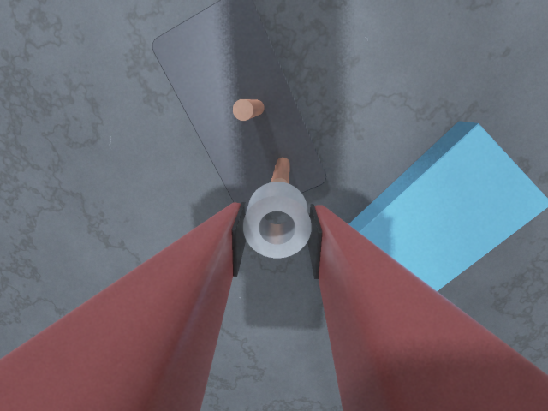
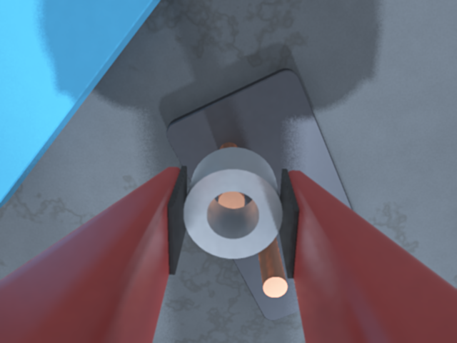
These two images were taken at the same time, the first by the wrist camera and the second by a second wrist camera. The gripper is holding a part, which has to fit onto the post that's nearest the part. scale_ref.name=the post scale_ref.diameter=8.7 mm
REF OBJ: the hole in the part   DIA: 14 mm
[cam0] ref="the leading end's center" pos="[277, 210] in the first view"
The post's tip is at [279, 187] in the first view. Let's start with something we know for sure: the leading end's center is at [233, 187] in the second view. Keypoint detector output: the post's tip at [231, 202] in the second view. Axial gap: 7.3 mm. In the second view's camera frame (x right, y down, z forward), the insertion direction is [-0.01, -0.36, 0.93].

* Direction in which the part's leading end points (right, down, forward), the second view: [0.02, -0.34, 0.94]
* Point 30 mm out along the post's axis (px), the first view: [276, 209]
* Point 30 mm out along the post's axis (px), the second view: [233, 251]
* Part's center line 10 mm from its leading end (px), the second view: [233, 201]
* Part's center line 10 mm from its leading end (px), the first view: [277, 218]
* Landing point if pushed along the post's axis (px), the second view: [233, 178]
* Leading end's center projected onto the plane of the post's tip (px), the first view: [278, 204]
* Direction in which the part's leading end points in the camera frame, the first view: [0.02, -0.34, 0.94]
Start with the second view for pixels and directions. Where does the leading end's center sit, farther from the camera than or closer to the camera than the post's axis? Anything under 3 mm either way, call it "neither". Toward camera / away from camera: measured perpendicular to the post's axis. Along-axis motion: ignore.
Closer
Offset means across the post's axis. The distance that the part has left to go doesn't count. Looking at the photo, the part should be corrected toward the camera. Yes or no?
No
